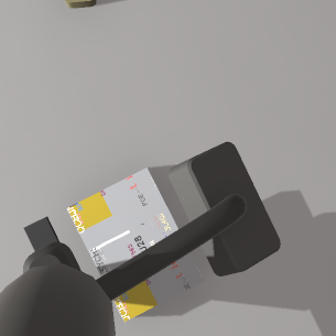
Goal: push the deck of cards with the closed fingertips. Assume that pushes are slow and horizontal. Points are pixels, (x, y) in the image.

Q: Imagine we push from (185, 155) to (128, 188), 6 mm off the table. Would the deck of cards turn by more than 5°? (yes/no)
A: yes
